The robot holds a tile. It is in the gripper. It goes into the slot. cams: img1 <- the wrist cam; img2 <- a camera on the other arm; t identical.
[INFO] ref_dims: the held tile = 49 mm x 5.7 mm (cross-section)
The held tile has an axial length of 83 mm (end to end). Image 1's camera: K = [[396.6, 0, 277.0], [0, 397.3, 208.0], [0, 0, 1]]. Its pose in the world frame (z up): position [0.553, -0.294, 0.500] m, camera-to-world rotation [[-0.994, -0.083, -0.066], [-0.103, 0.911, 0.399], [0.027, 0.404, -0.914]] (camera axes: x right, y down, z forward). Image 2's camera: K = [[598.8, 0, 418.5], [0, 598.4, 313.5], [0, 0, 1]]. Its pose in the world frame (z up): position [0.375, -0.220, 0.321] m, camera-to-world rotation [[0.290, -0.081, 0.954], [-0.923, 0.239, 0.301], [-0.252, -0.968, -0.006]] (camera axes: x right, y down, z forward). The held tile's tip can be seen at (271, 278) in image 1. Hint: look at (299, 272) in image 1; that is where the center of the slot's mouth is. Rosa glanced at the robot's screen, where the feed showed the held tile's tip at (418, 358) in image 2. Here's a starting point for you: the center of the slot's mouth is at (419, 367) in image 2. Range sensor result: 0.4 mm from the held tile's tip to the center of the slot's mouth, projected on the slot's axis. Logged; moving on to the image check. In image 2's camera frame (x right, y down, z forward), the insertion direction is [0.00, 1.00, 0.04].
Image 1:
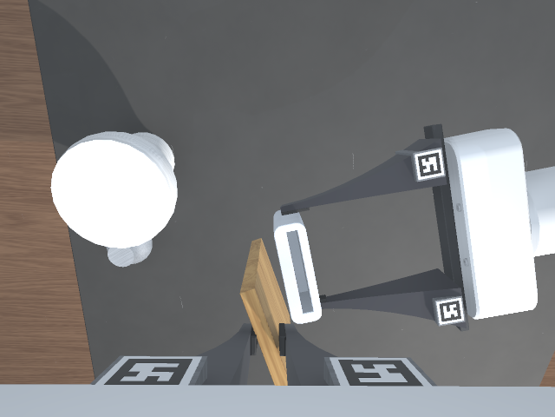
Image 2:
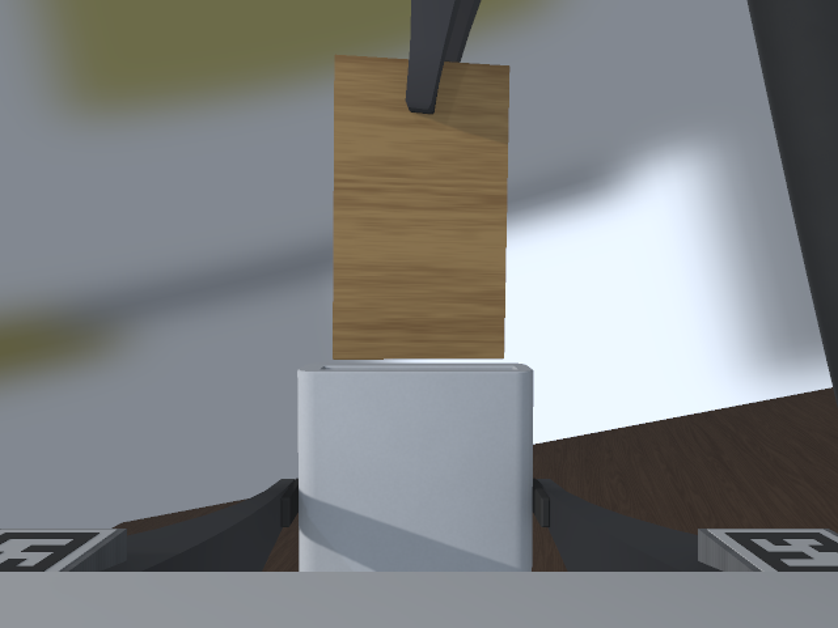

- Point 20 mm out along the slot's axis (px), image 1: (302, 284)
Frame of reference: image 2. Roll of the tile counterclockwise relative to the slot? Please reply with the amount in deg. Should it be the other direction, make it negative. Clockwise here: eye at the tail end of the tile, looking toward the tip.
8
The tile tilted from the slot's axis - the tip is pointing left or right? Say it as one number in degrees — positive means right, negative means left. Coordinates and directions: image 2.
-1
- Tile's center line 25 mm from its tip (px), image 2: (419, 271)
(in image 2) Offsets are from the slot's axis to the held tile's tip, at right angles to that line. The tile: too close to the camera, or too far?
Too far
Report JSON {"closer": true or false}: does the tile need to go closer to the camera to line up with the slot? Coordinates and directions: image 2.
{"closer": true}
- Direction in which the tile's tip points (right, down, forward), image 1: [-0.01, -0.15, 0.99]
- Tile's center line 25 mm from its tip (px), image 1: (270, 294)
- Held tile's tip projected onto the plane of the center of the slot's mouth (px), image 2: (418, 359)
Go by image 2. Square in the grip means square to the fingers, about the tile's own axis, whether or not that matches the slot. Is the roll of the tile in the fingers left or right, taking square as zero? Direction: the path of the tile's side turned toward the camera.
Right
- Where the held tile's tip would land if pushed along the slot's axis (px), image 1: (271, 278)
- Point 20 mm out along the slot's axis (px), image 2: (419, 290)
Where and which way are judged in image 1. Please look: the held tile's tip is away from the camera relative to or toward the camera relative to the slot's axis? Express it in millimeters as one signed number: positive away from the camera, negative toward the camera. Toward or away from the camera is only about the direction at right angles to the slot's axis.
1.8
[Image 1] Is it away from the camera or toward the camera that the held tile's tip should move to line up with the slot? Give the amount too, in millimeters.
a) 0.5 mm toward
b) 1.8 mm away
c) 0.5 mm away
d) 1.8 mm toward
d
